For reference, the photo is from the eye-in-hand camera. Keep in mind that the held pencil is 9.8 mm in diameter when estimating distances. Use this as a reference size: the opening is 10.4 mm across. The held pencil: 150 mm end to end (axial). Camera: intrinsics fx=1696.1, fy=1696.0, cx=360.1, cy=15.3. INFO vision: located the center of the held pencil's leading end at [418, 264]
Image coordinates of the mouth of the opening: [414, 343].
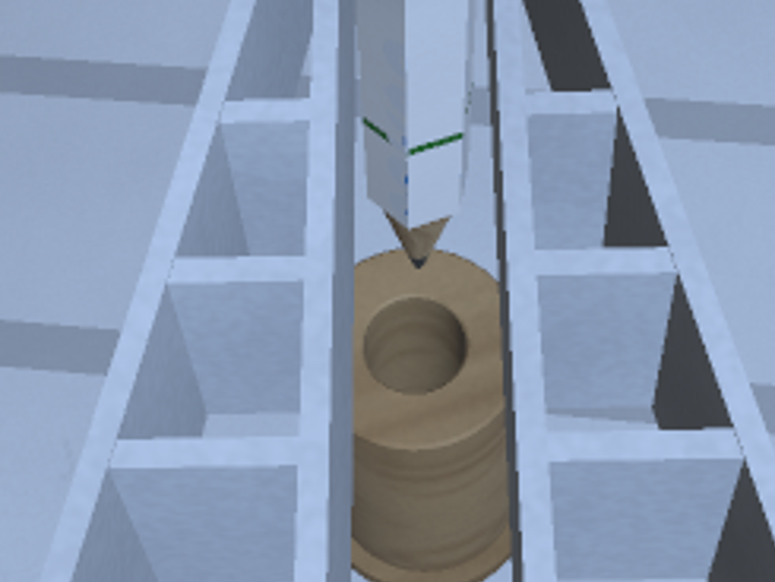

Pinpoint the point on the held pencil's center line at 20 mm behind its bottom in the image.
[418, 174]
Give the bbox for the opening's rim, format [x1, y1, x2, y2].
[363, 296, 466, 391]
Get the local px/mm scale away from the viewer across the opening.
9.2
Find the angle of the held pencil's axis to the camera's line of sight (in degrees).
24
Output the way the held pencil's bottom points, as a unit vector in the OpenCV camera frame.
[0.03, 0.53, 0.84]
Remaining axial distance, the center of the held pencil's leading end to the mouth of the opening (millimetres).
3.9 mm
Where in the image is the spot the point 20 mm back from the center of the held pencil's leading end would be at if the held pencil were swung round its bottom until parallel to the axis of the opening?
[411, 162]
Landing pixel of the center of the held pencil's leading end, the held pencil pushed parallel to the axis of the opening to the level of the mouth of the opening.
[419, 282]
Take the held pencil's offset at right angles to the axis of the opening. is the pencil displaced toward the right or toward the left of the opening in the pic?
toward the right
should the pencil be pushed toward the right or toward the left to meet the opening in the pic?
toward the left
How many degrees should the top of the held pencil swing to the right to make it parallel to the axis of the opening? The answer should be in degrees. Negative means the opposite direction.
-1
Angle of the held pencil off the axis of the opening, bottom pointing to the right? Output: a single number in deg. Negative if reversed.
-1
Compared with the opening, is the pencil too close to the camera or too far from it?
Too far
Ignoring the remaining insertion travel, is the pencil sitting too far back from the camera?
Yes.
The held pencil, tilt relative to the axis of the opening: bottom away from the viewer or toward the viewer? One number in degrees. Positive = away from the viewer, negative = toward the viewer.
+4
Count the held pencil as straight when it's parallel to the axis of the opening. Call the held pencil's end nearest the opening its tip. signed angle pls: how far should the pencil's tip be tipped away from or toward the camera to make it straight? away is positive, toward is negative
-4°
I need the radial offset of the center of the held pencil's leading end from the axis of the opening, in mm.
6.8
